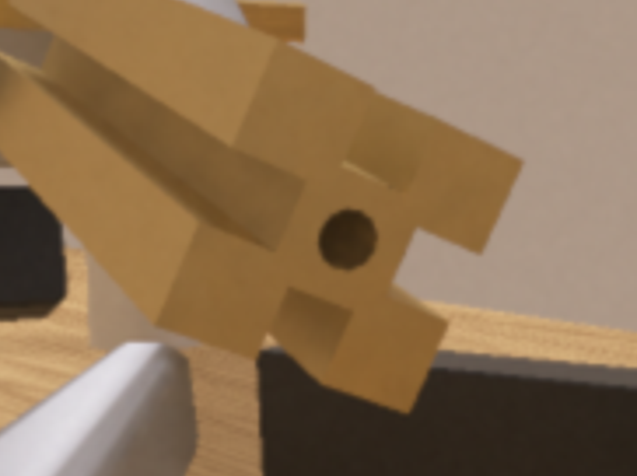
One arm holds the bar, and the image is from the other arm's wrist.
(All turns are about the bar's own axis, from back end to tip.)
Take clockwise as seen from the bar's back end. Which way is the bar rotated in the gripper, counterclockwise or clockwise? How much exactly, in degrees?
counterclockwise, 22 degrees
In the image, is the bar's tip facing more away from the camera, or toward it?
toward
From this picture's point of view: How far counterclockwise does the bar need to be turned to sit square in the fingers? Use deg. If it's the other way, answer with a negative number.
22
